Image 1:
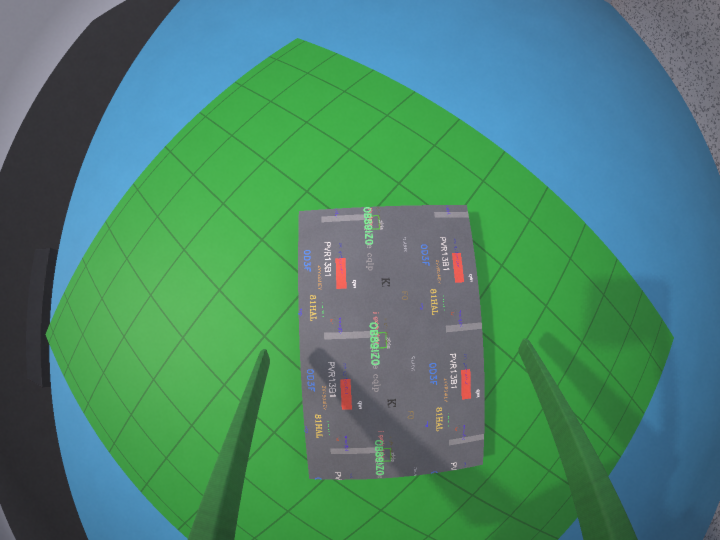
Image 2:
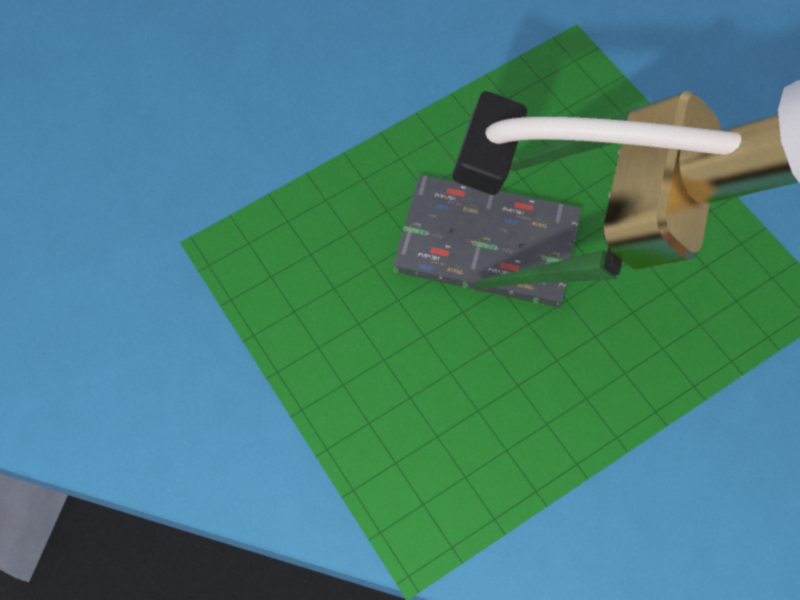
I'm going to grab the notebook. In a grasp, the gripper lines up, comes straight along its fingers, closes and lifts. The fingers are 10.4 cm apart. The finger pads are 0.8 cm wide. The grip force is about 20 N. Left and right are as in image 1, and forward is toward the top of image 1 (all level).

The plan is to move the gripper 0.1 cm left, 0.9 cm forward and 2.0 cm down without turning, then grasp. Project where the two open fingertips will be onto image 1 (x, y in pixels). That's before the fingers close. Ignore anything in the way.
(280, 331) and (498, 324)

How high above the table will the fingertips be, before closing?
1.0 cm

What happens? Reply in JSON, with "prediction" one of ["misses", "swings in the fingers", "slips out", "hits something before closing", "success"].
{"prediction": "success"}

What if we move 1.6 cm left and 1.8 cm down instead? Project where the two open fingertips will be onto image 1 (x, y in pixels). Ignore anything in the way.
(249, 349) and (471, 345)

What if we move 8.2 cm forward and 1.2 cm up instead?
(273, 155) and (510, 156)
